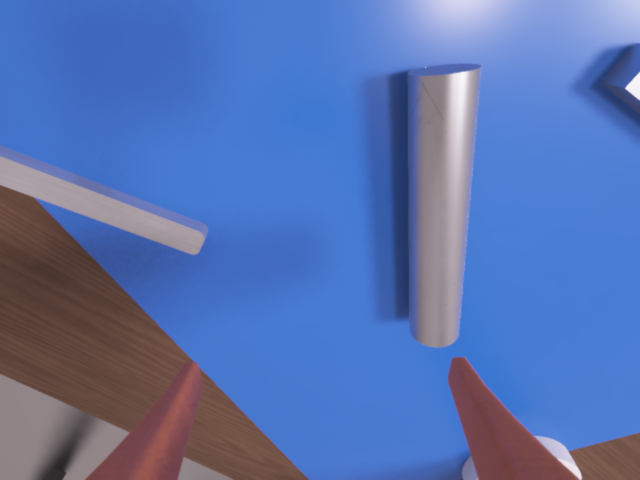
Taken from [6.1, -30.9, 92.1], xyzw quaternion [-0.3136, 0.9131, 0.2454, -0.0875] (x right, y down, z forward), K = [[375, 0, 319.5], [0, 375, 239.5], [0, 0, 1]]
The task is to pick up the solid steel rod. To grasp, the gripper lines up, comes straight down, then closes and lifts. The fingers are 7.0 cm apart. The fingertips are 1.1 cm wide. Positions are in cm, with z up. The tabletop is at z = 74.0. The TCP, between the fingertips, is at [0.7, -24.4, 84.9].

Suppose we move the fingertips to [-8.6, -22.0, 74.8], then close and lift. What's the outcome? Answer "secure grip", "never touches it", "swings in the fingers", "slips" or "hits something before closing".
swings in the fingers
